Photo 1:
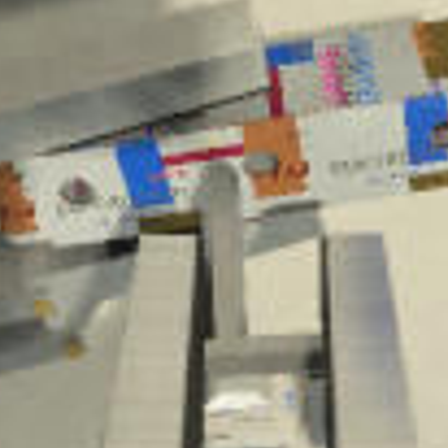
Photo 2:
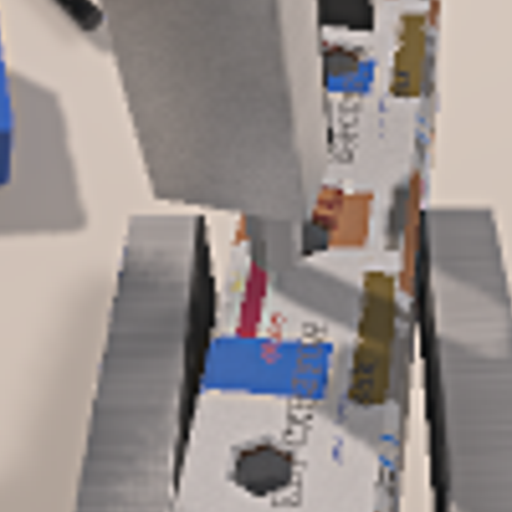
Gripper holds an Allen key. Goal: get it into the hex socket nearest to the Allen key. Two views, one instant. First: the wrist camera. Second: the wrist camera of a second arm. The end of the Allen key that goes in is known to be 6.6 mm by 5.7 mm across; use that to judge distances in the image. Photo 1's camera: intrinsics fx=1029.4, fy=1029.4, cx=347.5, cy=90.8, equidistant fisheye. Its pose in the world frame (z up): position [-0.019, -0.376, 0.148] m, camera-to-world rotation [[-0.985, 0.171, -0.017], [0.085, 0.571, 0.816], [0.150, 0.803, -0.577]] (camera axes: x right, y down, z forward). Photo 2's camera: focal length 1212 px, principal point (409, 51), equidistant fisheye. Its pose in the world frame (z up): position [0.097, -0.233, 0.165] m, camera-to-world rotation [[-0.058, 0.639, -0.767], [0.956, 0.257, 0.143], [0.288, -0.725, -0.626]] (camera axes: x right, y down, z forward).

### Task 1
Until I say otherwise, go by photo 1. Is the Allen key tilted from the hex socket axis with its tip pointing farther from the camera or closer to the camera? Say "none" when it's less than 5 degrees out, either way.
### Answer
none
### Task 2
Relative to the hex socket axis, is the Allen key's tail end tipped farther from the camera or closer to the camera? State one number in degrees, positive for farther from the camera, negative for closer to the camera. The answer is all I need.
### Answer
0
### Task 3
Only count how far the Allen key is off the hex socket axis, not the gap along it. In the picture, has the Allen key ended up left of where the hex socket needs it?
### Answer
Yes
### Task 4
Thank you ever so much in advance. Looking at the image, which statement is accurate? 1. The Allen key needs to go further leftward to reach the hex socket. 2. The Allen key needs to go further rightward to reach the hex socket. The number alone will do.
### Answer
2
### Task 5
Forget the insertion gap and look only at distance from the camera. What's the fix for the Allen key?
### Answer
Move it away from the camera.
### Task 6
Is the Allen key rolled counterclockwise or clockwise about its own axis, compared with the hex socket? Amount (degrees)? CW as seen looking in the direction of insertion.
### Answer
Hard to tell from this view: probably between 29 degrees clockwise and 0 degrees. I'd look again from closer, or from another side.
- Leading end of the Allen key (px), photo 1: (221, 174)
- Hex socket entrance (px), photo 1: (260, 166)
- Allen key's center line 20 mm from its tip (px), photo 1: (223, 257)
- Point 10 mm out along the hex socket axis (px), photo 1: (263, 205)
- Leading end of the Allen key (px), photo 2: (276, 256)
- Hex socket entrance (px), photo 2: (304, 233)
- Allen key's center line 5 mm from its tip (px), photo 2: (273, 229)
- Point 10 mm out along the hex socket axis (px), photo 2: (300, 178)
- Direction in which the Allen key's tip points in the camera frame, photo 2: [-0.01, 0.76, 0.65]
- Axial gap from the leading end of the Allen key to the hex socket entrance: 3 mm
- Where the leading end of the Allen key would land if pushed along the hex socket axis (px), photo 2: (278, 272)
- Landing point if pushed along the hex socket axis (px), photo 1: (220, 163)
